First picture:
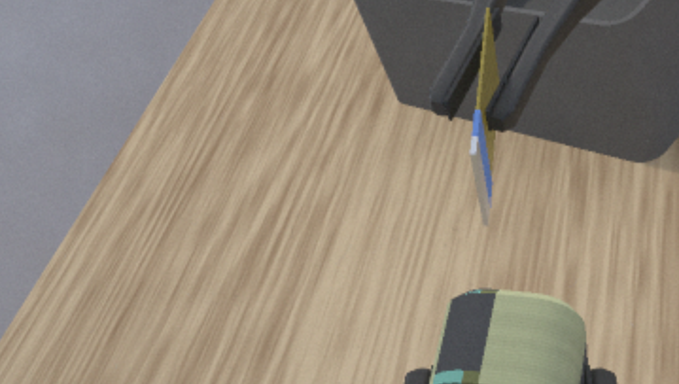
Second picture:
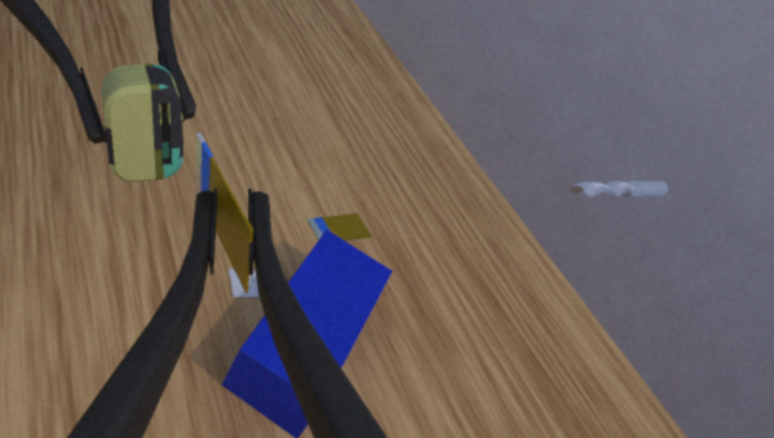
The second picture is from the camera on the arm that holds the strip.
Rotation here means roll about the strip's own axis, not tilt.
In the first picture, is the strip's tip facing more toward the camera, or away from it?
toward
